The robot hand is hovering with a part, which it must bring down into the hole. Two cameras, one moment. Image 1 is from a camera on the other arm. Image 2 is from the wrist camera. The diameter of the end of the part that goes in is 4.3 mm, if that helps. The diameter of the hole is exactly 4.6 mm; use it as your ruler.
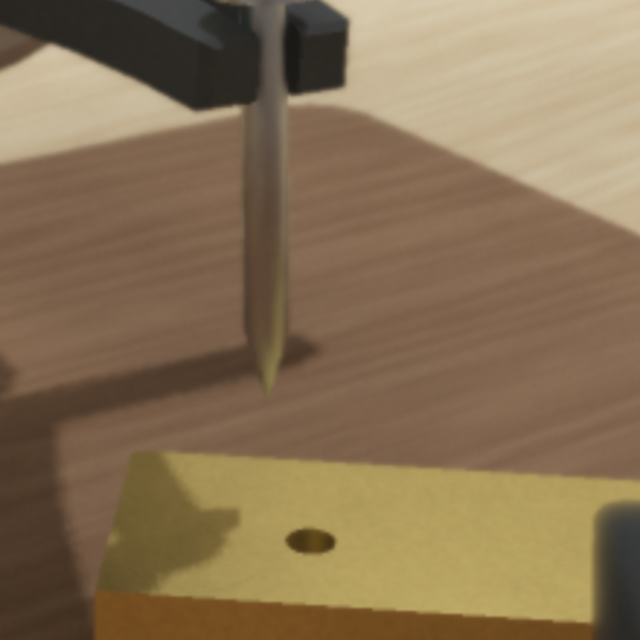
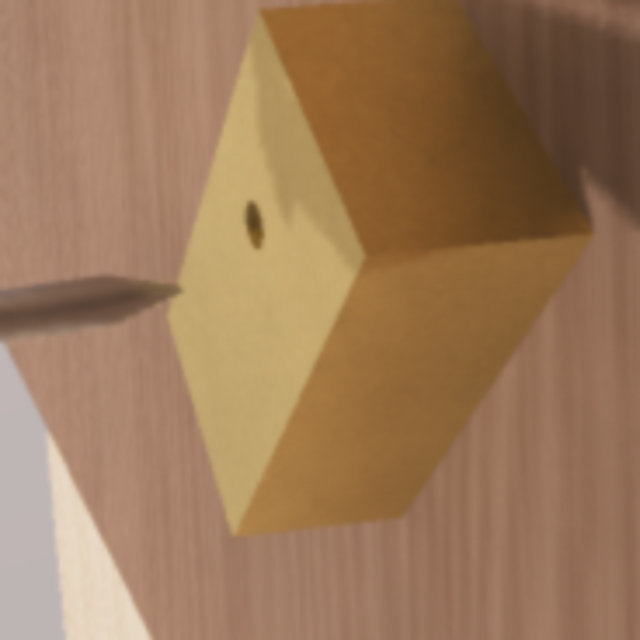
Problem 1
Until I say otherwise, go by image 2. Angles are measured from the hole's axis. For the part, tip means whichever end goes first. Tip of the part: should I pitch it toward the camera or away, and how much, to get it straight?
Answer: Toward, 4.8°
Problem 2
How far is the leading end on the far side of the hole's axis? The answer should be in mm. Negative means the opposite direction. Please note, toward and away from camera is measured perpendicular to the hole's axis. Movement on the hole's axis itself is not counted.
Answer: -8.7
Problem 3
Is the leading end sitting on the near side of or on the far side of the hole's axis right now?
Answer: Near side
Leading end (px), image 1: [267, 393]
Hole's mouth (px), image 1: [310, 541]
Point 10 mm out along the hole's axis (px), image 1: [315, 442]
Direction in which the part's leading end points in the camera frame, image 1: [0.01, 0.97, 0.26]
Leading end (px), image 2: [181, 289]
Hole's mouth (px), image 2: [254, 224]
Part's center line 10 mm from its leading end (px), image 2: [68, 306]
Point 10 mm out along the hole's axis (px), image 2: [148, 234]
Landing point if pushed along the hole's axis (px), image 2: [297, 278]
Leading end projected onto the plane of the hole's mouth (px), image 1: [264, 490]
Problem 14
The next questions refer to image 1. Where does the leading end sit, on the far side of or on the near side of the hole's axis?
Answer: Far side
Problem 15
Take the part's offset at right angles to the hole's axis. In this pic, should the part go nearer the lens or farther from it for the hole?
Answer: Nearer
